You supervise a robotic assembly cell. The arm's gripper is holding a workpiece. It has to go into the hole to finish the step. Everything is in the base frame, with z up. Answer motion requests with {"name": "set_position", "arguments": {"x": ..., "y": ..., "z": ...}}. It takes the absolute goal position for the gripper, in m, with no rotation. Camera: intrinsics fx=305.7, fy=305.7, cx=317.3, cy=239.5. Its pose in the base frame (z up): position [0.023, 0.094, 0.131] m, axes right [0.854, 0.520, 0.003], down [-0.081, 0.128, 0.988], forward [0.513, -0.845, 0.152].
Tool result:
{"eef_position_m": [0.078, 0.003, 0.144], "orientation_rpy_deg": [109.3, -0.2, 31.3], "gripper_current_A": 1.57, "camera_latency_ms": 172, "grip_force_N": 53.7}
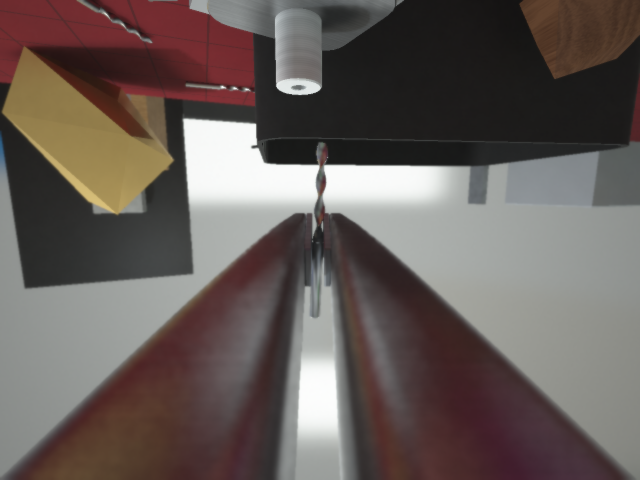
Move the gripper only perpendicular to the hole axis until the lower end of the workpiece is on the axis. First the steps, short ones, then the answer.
Now at [0.078, 0.003, 0.144]
Move by [-0.006, -0.004, 0.000]
x: 0.078 - 0.006 = 0.072
y: 0.003 - 0.004 = -0.001
z: 0.144 + 0.000 = 0.144
Answer: {"name": "set_position", "arguments": {"x": 0.072, "y": -0.001, "z": 0.144}}
